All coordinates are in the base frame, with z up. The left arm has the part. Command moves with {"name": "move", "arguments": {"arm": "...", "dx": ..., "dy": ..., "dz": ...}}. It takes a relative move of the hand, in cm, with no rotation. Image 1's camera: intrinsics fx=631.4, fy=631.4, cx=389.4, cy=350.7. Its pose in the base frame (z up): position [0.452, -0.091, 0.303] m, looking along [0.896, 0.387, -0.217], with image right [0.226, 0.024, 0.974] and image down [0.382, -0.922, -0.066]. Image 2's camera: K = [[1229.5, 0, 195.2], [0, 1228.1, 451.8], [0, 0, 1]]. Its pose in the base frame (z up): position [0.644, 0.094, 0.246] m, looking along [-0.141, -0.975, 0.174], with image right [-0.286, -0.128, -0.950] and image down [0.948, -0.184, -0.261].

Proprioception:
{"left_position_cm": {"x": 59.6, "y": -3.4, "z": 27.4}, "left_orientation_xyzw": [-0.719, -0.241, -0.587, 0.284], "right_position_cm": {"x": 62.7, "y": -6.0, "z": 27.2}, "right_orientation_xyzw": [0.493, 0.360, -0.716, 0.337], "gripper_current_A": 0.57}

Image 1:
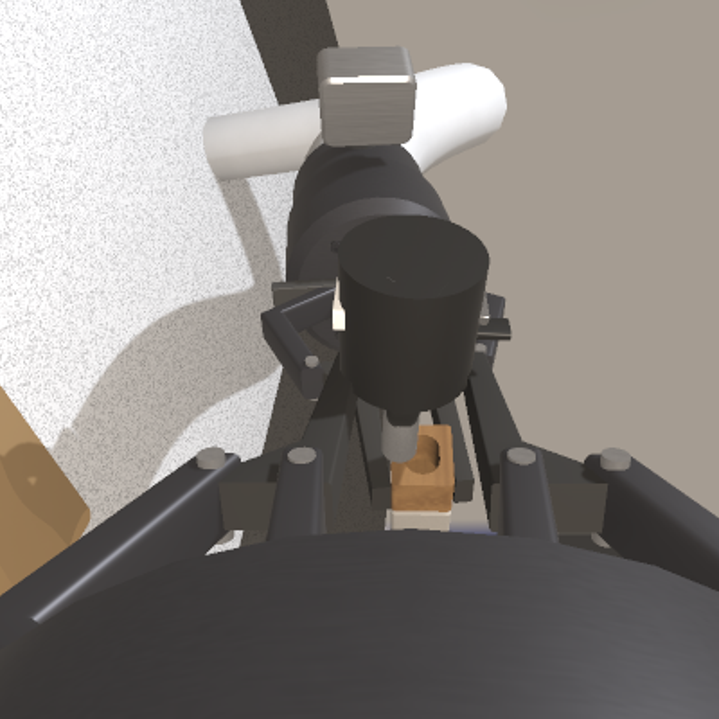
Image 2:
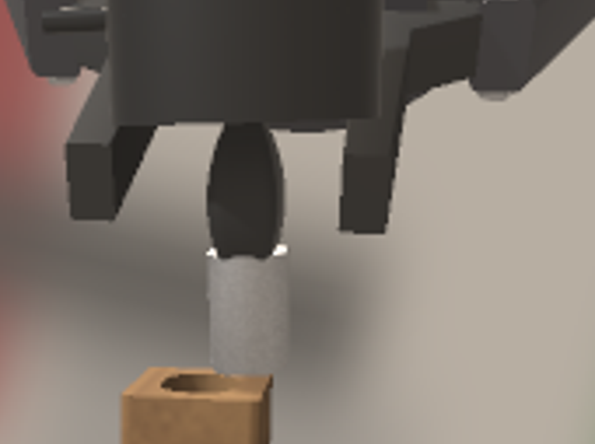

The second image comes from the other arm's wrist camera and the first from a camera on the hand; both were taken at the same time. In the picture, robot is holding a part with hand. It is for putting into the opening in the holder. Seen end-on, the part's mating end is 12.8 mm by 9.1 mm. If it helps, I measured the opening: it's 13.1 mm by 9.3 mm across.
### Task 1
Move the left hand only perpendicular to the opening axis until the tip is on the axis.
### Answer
{"name": "move", "arguments": {"arm": "left", "dx": 0.1, "dy": -0.1, "dz": 0.6}}
